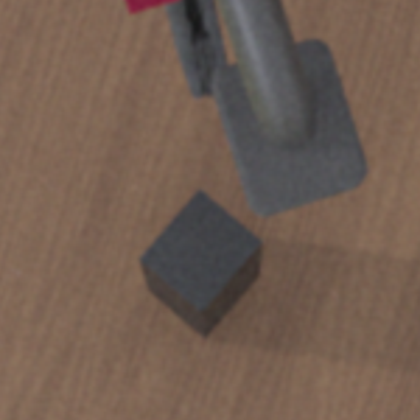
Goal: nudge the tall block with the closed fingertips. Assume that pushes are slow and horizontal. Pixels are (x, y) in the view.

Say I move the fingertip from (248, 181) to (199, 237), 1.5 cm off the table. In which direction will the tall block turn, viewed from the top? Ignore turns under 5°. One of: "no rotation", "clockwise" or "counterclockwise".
counterclockwise
